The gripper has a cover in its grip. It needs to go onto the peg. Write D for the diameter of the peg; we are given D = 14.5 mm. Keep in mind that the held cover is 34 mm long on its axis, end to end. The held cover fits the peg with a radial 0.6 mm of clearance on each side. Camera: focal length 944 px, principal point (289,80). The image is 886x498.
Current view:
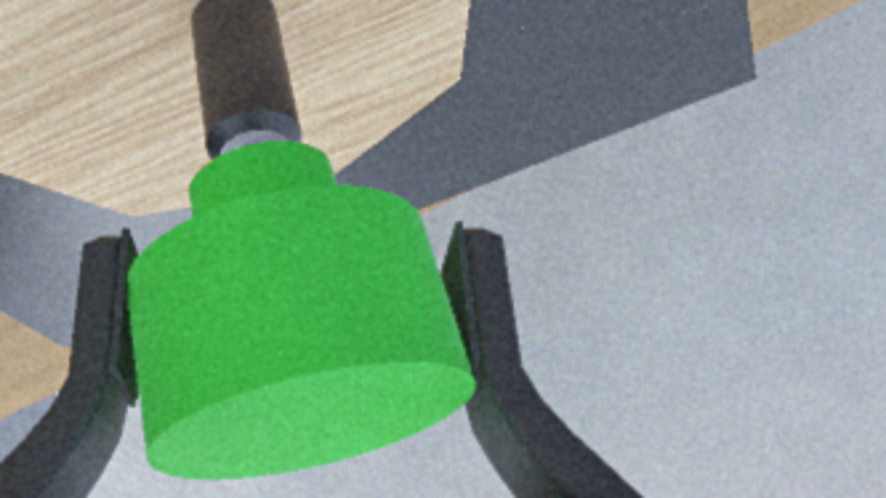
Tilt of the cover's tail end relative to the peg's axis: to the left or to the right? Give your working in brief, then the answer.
Leading end at (260,179)
30 mm back along its center line: (307,397)
If it were straight, that would be at (295,389)
The difference has a component of 10.6 px to the right
At about 8.56 px/mm, that's 10.6 / 8.56 = 1.2 mm
Its tail end leans asin(1.2 / 30) = 2° that way, so its leading end points to the left
Final answer: Right
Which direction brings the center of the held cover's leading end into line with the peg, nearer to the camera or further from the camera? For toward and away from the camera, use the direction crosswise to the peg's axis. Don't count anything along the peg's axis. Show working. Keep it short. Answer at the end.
Leading end at (260,179), peg at (255,152)
Gap along the axis ≈ 9.0 mm
Pushed straight on, it lands at (251,128)
Its miss has a component of 24.7 px nearer to the camera
Scale that way ≈ 4.24 px/mm
Offset = 24.7 / 4.24 = 5.8 mm
Final answer: Further
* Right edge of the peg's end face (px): (291,147)
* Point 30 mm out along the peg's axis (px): (287,340)
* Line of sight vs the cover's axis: 61°
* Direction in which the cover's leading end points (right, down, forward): [-0.20, -0.80, 0.57]
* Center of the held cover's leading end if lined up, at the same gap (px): (264,203)
